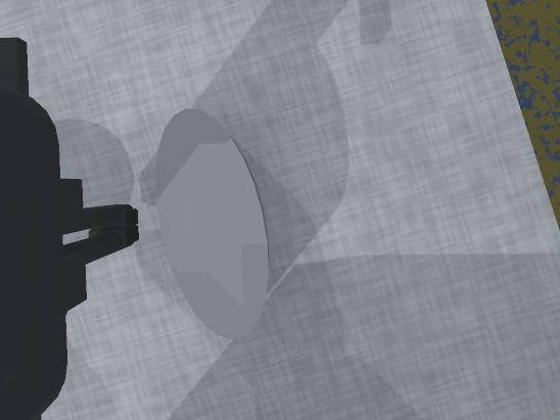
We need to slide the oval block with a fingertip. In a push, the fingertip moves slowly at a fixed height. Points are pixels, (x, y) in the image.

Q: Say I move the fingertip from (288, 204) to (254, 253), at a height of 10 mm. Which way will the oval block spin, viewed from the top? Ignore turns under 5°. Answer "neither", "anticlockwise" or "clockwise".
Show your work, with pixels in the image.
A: In the image, it goes mostly down.
The center of mass is at (216, 220).
The push's line passes right of the center of mass.
Pushing down, right of the center of mass, turns it clockwise.
Answer: clockwise
